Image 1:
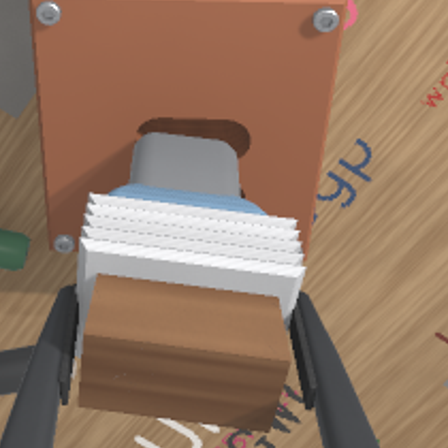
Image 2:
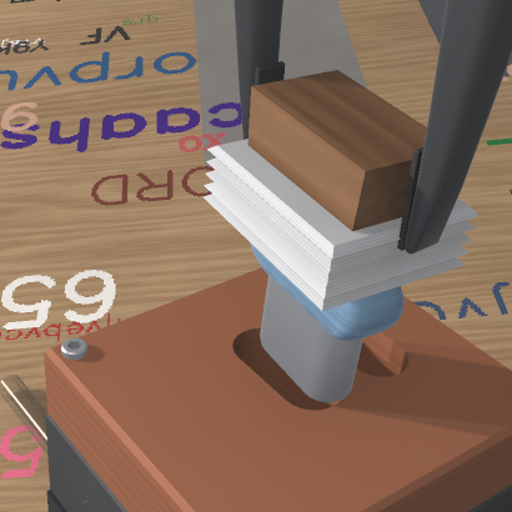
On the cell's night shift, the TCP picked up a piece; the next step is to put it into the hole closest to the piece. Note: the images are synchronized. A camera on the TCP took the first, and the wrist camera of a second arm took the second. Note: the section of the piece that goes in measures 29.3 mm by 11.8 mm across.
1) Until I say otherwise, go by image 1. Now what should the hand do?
Turn the piece 5 deg counterclockwise, as seen from its rear end. Shift the piece 2 mm right and 4 mm to the near side. Then guide it straight in.
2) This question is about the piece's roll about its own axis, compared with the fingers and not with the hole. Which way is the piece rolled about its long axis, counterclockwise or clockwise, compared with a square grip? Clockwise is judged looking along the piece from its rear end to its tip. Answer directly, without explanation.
clockwise
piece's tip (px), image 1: (185, 151)
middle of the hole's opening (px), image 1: (192, 140)
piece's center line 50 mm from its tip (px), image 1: (181, 311)
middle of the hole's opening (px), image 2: (286, 367)
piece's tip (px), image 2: (303, 364)
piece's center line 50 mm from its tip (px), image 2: (337, 183)
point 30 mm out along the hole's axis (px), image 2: (299, 263)
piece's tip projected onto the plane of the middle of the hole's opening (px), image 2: (303, 366)
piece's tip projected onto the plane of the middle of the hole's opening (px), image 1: (185, 150)
